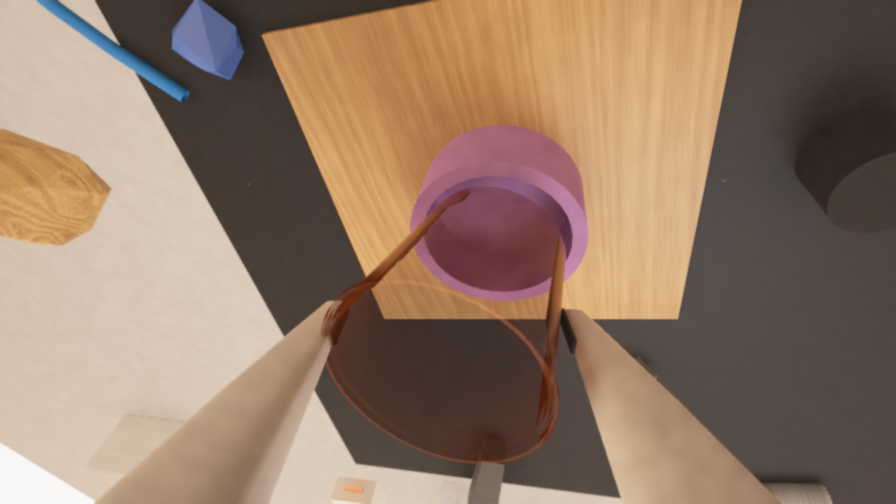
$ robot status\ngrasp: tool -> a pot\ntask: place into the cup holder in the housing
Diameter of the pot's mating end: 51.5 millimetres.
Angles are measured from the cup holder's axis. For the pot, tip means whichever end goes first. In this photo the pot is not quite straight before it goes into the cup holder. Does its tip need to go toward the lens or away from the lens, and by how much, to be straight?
Toward the lens, 7°
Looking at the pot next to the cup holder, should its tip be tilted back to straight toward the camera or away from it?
Its tip should be tilted back toward the camera.
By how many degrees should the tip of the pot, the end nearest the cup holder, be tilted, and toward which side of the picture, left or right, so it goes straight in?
10° to the left
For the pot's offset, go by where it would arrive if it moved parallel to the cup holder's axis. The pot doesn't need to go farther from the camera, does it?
Yes, it does.
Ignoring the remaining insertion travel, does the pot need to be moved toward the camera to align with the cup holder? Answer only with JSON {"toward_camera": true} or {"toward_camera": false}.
{"toward_camera": false}
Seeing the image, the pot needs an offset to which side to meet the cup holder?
The right
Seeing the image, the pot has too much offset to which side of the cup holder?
The left
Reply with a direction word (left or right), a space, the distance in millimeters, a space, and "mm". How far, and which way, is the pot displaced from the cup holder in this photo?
left 1 mm
